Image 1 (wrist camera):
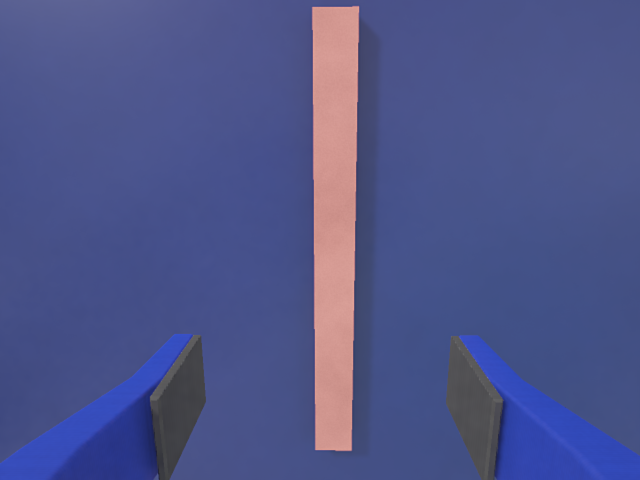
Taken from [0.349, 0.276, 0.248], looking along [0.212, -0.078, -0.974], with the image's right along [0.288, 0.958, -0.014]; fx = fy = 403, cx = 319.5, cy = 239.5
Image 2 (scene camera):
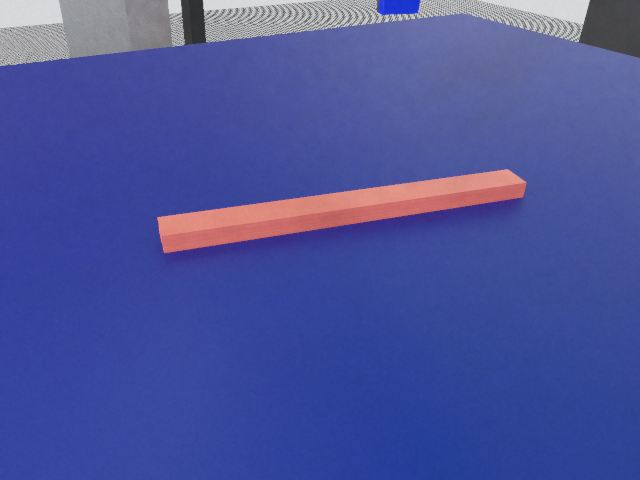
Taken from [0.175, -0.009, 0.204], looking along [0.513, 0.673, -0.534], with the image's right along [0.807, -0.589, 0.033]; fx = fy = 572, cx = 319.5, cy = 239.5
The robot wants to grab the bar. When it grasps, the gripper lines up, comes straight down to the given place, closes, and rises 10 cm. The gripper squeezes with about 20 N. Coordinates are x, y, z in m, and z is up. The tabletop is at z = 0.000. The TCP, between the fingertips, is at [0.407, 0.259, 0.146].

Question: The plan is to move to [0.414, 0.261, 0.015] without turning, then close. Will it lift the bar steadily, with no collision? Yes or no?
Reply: No

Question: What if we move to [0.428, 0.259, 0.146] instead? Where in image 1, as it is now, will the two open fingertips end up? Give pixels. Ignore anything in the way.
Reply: [229, 431] and [463, 433]

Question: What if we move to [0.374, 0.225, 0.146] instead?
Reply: [43, 293] and [295, 294]

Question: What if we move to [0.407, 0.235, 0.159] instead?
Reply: [99, 420] and [368, 422]
